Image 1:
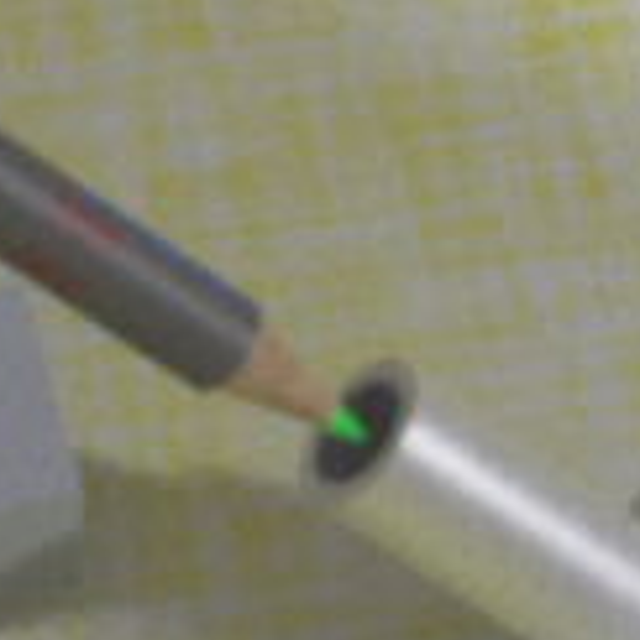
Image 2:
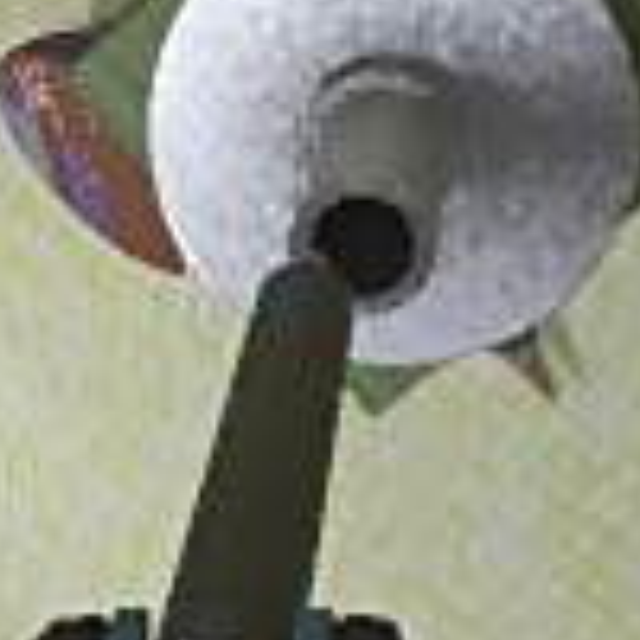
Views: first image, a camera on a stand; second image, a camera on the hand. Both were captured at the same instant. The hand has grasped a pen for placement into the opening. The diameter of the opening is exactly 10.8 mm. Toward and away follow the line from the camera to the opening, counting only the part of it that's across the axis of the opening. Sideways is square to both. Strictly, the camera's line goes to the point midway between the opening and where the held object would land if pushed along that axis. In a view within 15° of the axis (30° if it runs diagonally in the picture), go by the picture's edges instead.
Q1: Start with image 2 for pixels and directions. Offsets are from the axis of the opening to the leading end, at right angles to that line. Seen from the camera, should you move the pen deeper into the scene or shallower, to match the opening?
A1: Shallower
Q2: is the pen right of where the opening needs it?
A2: no
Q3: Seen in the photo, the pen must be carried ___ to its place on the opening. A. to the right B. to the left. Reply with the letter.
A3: A
